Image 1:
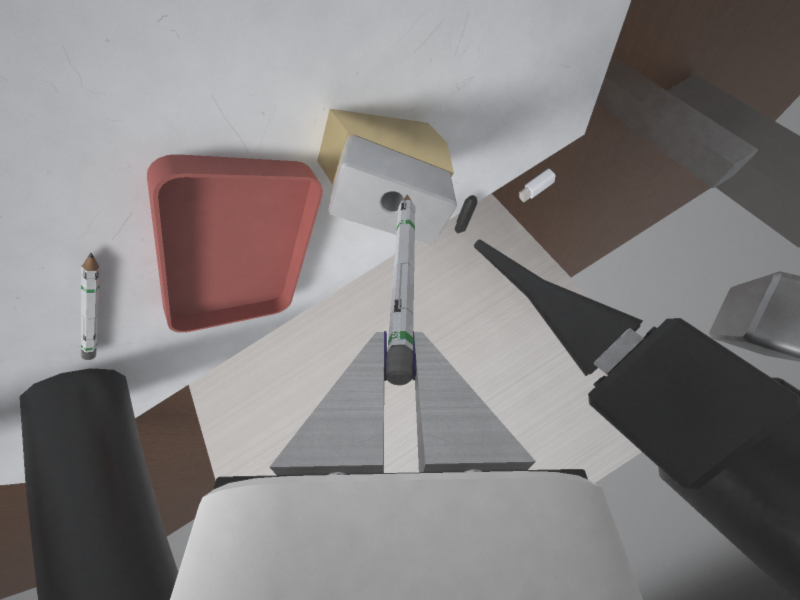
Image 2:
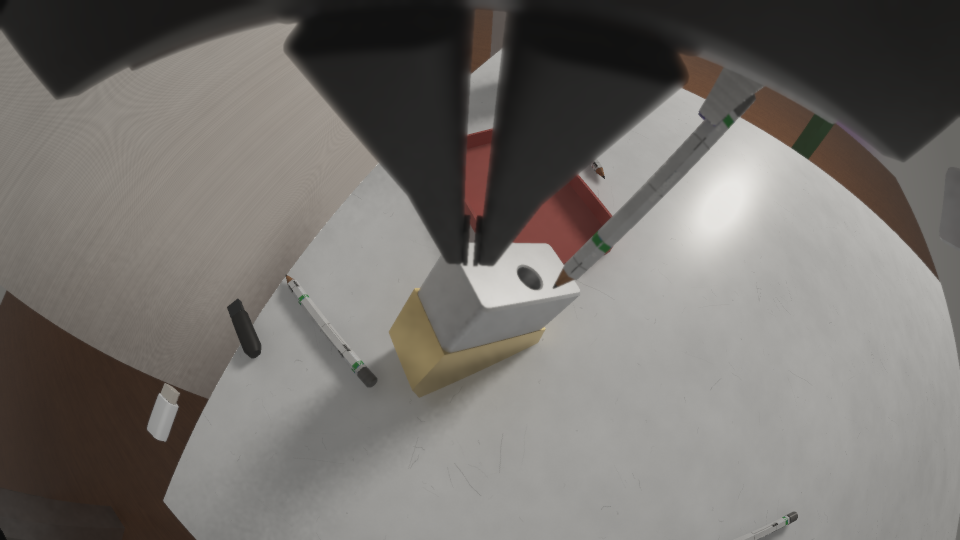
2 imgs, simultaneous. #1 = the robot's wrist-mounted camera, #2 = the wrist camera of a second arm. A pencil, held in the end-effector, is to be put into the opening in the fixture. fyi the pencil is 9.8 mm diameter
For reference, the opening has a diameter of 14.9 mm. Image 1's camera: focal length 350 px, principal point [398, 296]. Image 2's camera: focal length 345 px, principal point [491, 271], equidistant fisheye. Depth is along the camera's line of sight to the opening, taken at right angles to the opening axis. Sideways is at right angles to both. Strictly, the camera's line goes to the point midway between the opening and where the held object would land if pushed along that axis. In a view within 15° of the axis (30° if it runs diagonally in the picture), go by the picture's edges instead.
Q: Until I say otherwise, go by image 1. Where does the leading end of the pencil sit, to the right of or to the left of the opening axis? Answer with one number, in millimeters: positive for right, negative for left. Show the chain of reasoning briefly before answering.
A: Leading end at [407, 195], opening at [392, 202]
Gap along the axis ≈ 10.7 mm
Pushed straight in, it lands at [406, 185]
Its miss has a component of 14.5 px right
Scale that way ≈ 1.6 px/mm
Offset = 14.5 / 1.6 = 9.1 mm
=> 9.1

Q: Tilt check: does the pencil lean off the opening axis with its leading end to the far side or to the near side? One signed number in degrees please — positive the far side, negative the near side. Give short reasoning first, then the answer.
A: If it were straight, the pencil would be seen about 32° from end-on
It's seen about 31° from end-on
Its back end leans 32 - 31 = 1° to the near side, so its leading end points to the far side
=> 1

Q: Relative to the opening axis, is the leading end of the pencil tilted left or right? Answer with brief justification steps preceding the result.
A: Leading end at [407, 195]
50 mm back along its center line: [404, 249]
If it were straight, that would be at [410, 250]
The difference has a component of 5.3 px left
At about 2.01 px/mm, that's 5.3 / 2.01 = 2.6 mm
Its back end leans asin(2.6 / 50) = 3° that way, so its leading end points right
=> right

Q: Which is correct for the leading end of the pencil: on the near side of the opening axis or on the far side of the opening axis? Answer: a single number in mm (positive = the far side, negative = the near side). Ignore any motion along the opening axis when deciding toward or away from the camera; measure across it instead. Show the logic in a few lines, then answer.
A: Image 1: leading end at [407, 195], opening at [392, 202]
Image 2: leading end at [553, 288], opening at [530, 277]
Let g be the gap along the axis, d the offset away from image 1's camera, and s the offset to the right in image 1
s ≈ 9.1 mm
In image 1 it looks -4.3 mm out along the axis: 0.55 g + 0.83 d - 0.03 s = -4.3
In image 2 it looks 3.7 mm out along the axis: 0.84 g + 0.02 d - 0.55 s = 3.7
Solving: g = 10.6 mm, d = -11.9 mm
=> -11.9
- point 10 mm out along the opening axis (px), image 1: [392, 211]
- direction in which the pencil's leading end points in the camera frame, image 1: [0.04, -0.73, 0.68]
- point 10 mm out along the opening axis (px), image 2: [541, 264]
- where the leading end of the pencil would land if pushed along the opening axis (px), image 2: [539, 301]
